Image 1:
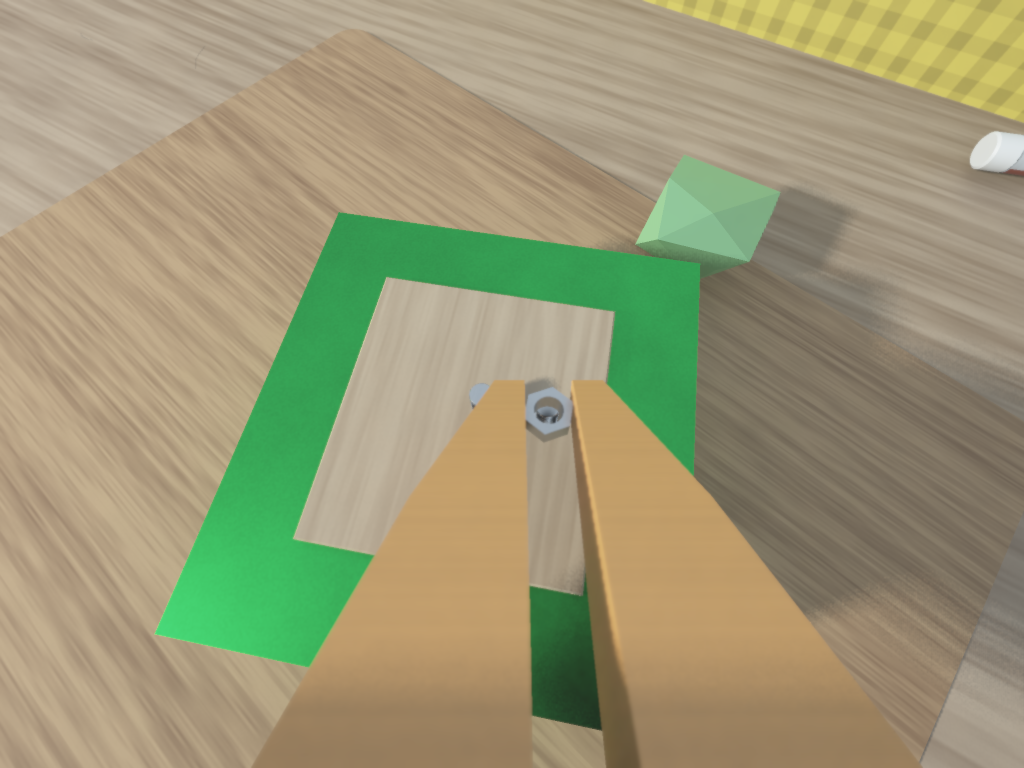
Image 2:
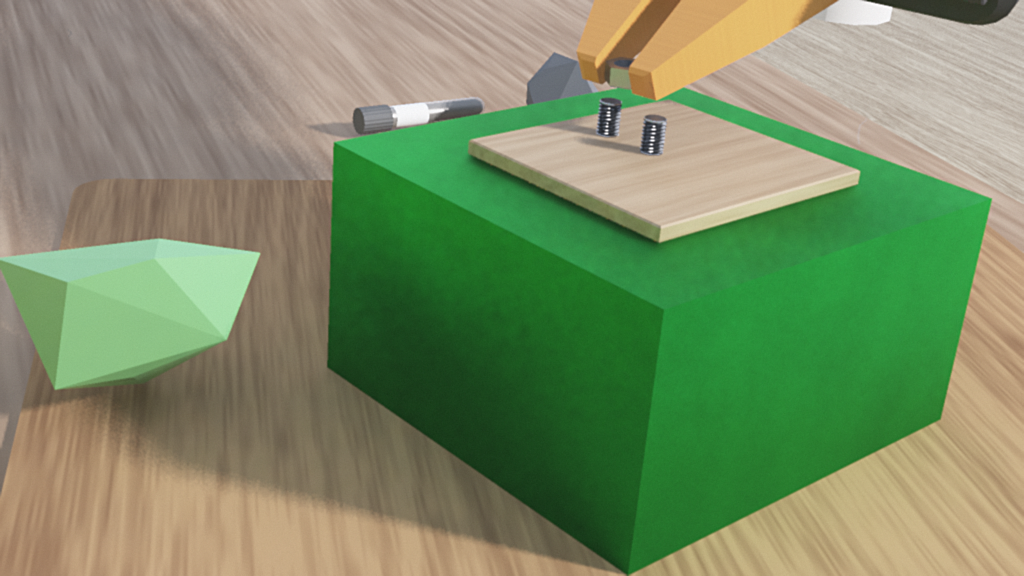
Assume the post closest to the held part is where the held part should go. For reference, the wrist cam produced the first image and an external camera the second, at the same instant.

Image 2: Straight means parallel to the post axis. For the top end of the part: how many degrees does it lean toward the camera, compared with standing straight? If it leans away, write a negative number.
+3.0°
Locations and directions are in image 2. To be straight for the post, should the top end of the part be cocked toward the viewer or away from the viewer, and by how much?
Away from the viewer, 3.0°
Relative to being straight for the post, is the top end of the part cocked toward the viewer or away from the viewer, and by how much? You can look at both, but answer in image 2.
Toward the viewer, 3.0°
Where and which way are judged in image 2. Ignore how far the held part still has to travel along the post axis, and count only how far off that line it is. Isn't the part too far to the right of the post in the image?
Yes
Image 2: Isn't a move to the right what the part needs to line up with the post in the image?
No
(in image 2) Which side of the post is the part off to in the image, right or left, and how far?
Right, 3.0 mm
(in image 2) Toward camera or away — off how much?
4.0 mm away from the camera.
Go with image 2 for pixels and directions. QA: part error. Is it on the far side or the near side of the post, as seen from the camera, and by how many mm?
Far side, 4.0 mm
